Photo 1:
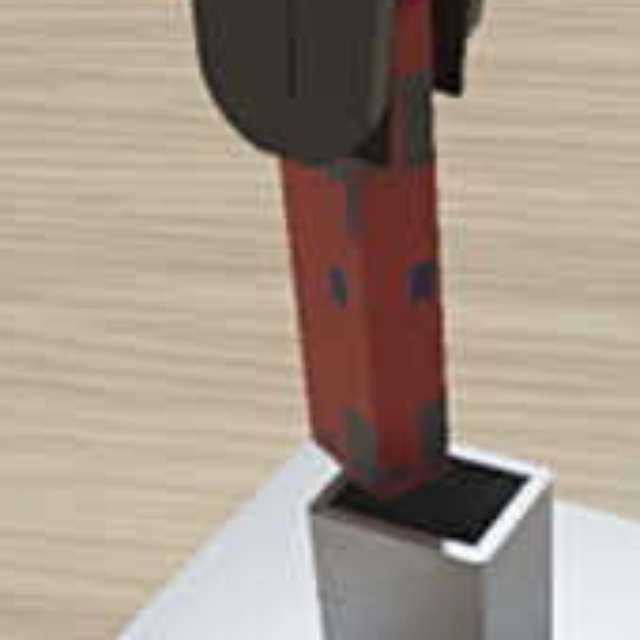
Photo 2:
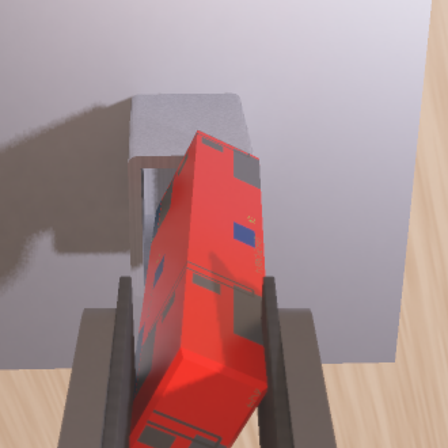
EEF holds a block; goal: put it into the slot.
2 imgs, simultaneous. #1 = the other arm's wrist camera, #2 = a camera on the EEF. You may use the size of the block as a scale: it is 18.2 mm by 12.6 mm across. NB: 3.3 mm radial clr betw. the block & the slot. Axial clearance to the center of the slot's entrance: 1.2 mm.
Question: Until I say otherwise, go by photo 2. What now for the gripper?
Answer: Swing the block's tail end 4 deg to the right and 2 deg toward the viewer, pivoting on its tip. Roll it 26 deg anticlockwise, as seen from its tail end. Move the block 3.7 mm to the left and 9.5 mm away from the viewer. Then slide it straight in.
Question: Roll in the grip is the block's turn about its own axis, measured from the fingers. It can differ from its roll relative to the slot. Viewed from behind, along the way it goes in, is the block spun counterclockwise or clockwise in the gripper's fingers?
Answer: clockwise
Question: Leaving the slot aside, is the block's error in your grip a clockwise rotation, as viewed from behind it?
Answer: Yes
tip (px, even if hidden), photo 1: (380, 458)
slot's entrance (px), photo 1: (430, 490)
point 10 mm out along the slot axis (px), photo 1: (426, 434)
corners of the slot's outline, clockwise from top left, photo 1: (388, 436), (534, 475), (475, 549), (324, 505)
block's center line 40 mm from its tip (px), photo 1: (361, 228)
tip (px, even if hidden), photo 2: (207, 182)
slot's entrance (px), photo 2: (191, 228)
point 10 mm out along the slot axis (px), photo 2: (193, 250)
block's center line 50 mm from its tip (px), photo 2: (199, 322)
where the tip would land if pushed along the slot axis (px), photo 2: (206, 180)
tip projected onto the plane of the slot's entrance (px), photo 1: (381, 464)
